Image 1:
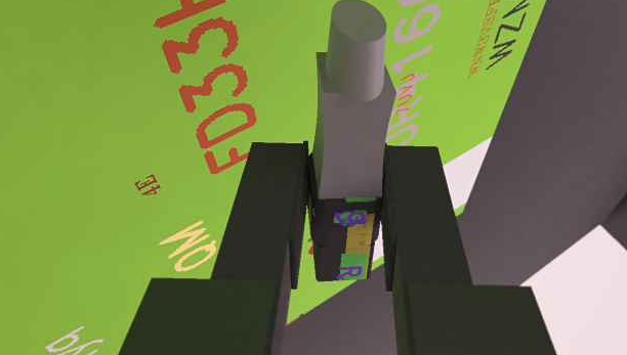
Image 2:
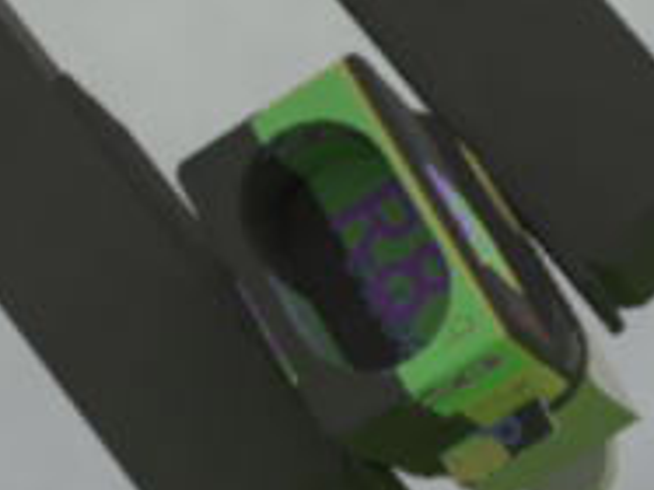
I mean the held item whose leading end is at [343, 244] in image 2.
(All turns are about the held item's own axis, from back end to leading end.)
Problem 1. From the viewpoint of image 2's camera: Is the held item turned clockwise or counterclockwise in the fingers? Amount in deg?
Clockwise, 7.9°
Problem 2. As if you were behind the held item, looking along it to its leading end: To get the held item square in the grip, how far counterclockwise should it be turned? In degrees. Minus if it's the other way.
-7.9
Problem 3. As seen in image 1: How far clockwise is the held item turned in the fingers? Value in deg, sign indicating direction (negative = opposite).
-7.9
